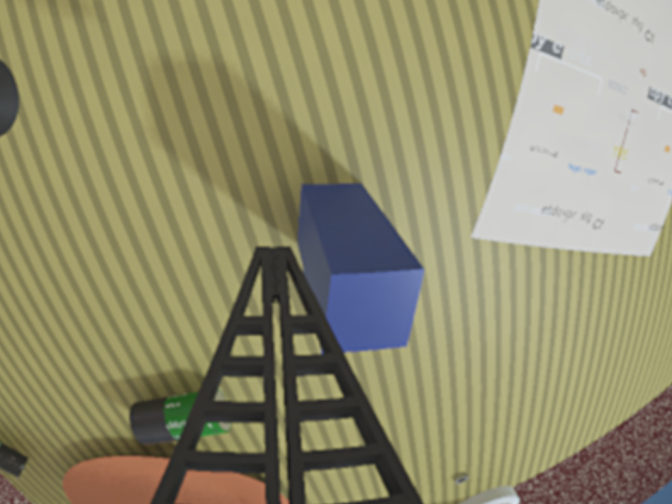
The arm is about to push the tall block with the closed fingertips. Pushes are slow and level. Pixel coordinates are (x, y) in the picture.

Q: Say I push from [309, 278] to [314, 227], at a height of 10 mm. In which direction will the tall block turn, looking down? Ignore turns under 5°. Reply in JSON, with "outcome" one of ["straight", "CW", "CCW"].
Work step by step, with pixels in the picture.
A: In the picture, it goes mostly up.
The center of mass is at [346, 254]. Projected to the push's height, it's at [332, 221].
The push's line passes left of the center of mass.
Pushing up, left of the center of mass, turns it clockwise.
Answer: {"outcome": "CW"}
